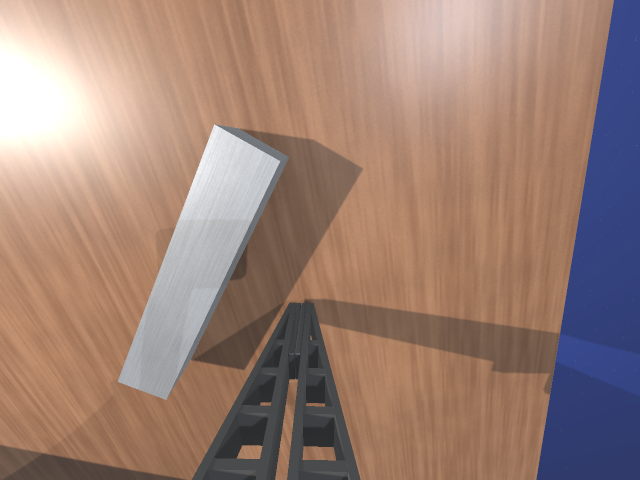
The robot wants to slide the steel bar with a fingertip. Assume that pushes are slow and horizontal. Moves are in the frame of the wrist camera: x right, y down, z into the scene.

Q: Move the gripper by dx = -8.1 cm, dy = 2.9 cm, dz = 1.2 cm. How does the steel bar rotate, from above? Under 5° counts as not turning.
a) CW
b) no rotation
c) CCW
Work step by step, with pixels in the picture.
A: The push goes from [301, 313] to [153, 362].
In the picture, it goes mostly left.
The center of mass is at [199, 275]. Projected to the push's height, it's at [205, 268].
The push's line passes below the center of mass.
Pushing left, below the center of mass, turns it clockwise.
Answer: a
